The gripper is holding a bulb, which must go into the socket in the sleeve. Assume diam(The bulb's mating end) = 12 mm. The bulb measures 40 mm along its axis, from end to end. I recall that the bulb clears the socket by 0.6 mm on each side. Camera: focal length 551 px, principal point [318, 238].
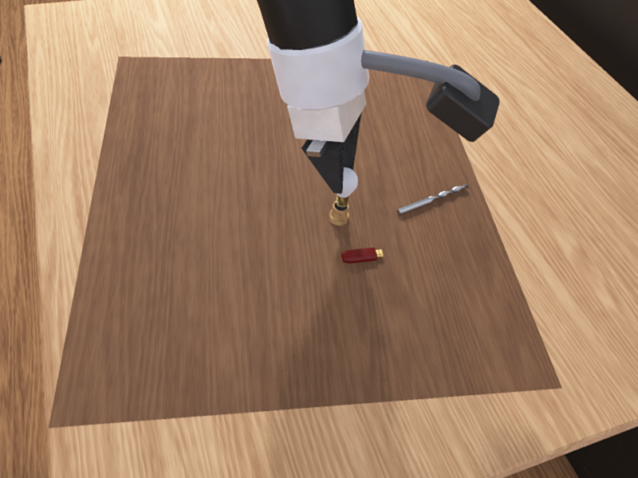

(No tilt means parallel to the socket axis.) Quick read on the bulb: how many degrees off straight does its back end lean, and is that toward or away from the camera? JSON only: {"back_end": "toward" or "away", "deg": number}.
{"back_end": "away", "deg": 8}
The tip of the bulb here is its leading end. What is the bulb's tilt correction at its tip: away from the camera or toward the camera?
The tip needs 8° away from the camera.
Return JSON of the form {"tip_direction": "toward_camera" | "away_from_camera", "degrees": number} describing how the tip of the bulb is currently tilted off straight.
{"tip_direction": "toward_camera", "degrees": 8}
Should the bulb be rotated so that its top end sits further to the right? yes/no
yes
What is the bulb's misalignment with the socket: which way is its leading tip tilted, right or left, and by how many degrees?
Right, 4 degrees
